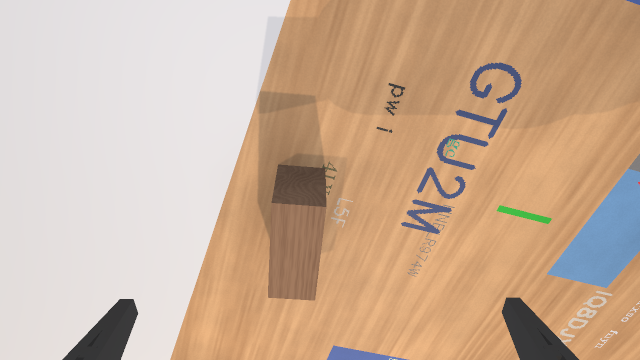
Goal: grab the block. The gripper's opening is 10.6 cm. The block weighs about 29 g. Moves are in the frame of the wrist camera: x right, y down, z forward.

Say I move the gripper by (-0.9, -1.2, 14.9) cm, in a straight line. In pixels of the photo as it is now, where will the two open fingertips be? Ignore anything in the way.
(223, 217) and (388, 217)

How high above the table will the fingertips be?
-3.2 cm

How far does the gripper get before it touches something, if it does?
About 11.5 cm
